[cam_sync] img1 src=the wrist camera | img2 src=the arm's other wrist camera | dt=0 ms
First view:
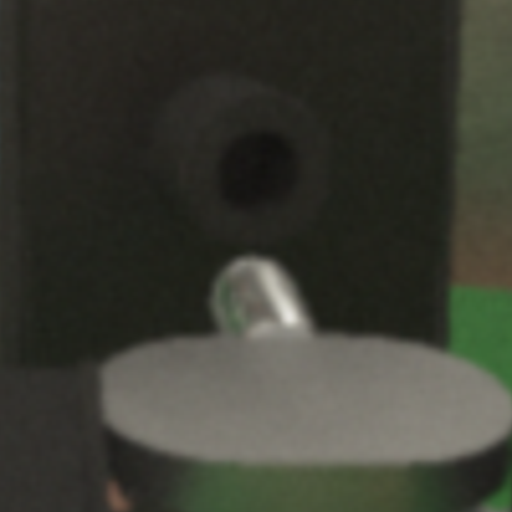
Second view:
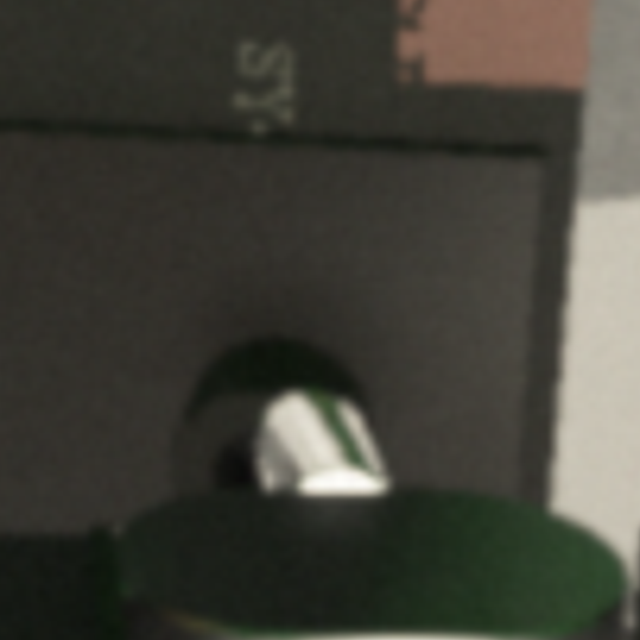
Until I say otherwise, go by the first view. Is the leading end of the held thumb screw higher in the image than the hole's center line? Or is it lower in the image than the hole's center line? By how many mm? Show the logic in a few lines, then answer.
Tip at [253, 297], hole at [258, 172]
Gap along the axis ≈ 11.2 mm
Pushed straight in, it lands at [215, 265]
Its miss has a component of 90.0 px toward the bottom of the picture
Scale that way ≈ 9.61 px/mm
Offset = 90.0 / 9.61 = 9.4 mm
Answer: lower, 9.4 mm
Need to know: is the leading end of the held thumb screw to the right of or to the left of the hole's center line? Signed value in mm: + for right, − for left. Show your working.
Tip at [253, 297], hole at [258, 172]
Gap along the axis ≈ 11.2 mm
Pushed straight in, it lands at [215, 265]
Its miss has a component of 41.6 px left
Scale that way ≈ 9.39 px/mm
Offset = 41.6 / 9.39 = 4.4 mm
Answer: -4.4
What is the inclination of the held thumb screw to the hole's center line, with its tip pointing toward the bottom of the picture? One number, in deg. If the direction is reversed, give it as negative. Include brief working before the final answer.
Tip at [253, 297]
30 mm back along its center line: [305, 443]
If it were straight, that would be at [394, 413]
The difference has a component of 25.7 px toward the bottom of the picture
At about 12.63 px/mm, that's 25.7 / 12.63 = 2.0 mm
Its tail end leans asin(2.0 / 30) = 4° that way, so its tip points toward the top of the picture
Answer: -4
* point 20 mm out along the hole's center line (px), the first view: [338, 220]
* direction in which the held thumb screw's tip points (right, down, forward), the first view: [0.00, -0.24, 0.97]
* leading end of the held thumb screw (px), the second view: [307, 438]
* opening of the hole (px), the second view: [263, 480]
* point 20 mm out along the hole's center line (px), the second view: [230, 596]
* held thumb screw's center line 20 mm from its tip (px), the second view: [347, 546]
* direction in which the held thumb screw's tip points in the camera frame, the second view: [0.00, -0.24, 0.97]
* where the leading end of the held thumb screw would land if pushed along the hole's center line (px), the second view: [321, 382]
